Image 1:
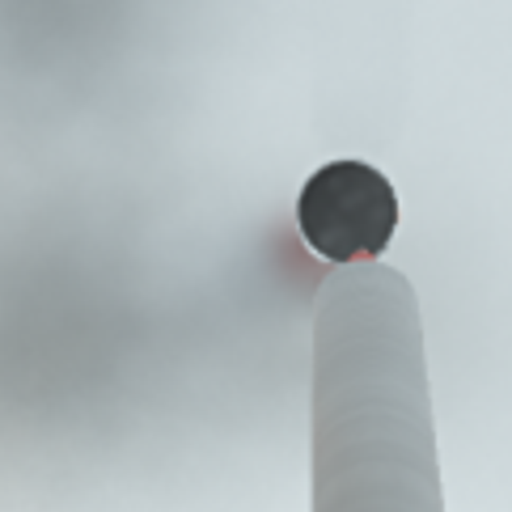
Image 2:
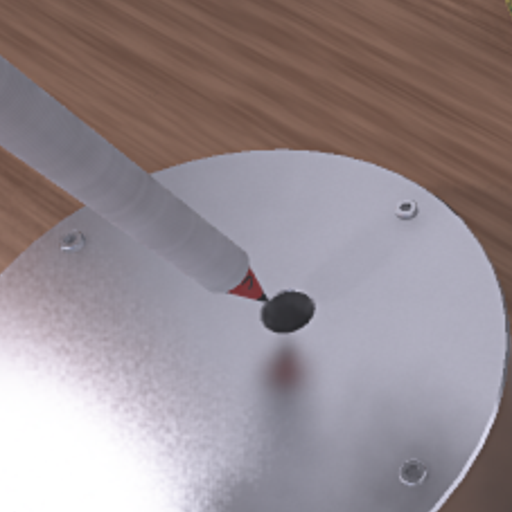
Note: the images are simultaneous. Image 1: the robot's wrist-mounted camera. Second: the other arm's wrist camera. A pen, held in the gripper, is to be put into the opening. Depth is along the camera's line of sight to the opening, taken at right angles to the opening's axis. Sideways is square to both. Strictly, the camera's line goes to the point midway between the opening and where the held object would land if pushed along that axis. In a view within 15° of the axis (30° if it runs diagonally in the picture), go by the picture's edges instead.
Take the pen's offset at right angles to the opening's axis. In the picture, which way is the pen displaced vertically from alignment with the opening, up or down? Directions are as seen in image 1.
Down
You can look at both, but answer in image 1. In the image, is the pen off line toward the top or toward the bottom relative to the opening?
Toward the bottom
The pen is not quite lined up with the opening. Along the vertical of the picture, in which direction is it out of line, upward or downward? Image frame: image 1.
Downward
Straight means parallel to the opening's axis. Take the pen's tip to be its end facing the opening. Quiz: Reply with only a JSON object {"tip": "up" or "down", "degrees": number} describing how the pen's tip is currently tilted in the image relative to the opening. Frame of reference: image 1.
{"tip": "up", "degrees": 15}
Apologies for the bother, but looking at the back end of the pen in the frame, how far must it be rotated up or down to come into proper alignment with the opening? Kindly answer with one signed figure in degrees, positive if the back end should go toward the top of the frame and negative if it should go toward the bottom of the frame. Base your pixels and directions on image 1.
+15°
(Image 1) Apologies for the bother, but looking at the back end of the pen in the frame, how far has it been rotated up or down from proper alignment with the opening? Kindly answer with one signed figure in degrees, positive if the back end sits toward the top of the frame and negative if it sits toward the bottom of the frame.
-15°
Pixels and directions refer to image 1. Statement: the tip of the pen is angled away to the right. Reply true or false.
true
